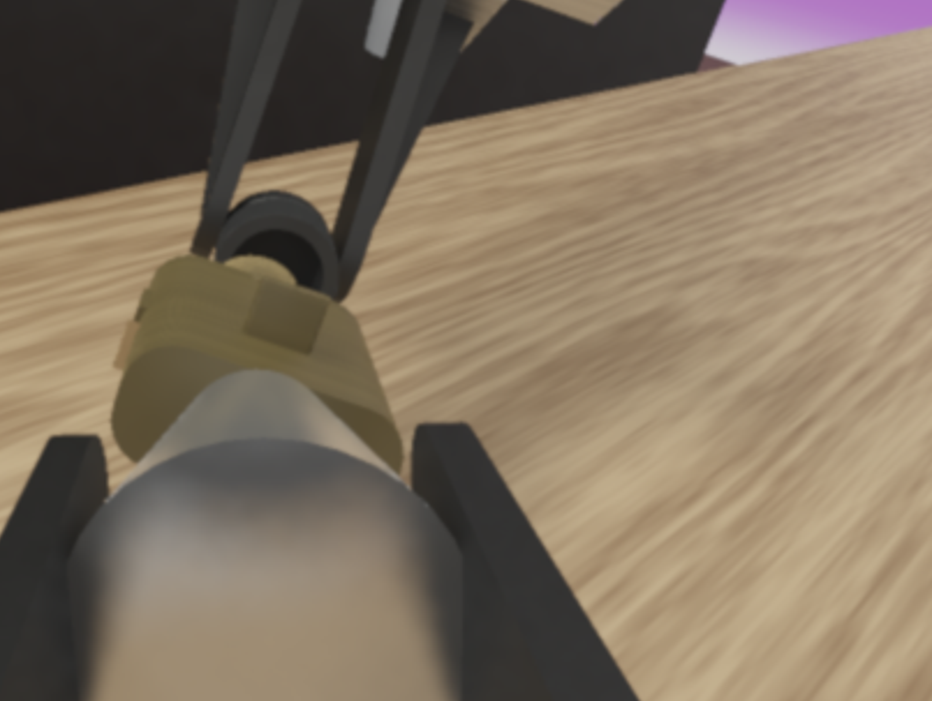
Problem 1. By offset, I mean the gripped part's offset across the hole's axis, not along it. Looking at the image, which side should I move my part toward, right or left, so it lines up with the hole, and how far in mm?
Right, 4.7 mm
